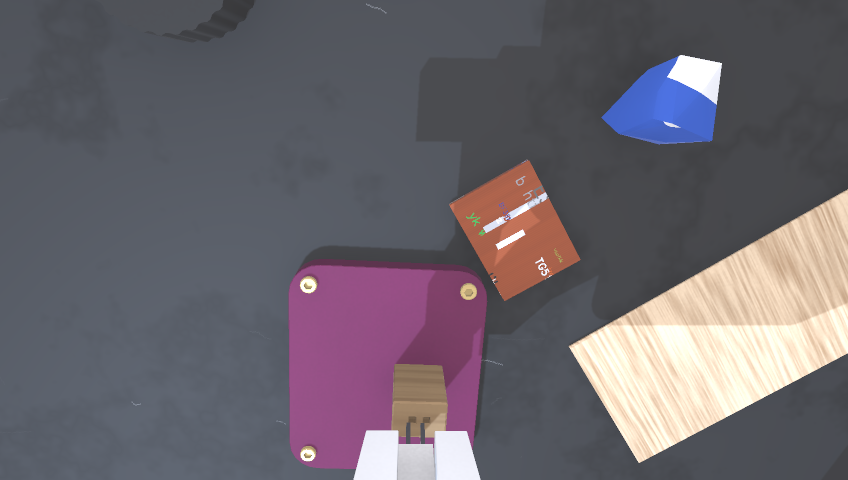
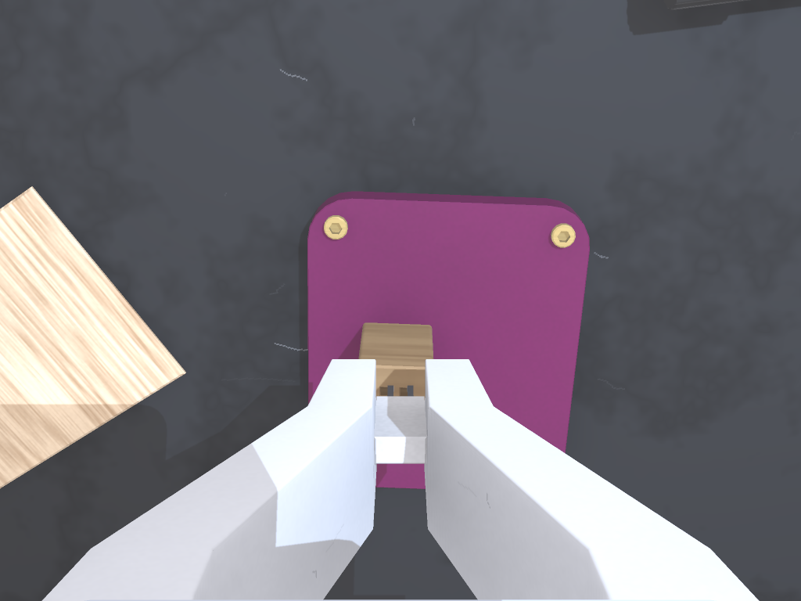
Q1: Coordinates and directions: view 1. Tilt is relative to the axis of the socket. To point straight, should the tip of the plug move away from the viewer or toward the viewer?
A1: away
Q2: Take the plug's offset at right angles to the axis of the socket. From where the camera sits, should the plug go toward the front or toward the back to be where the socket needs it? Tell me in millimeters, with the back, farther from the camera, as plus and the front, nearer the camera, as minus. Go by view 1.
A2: -0.9 mm
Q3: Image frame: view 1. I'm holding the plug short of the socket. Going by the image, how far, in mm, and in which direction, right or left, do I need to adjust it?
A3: 1.1 mm, right
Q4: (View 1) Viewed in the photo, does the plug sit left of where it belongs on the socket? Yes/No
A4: Yes
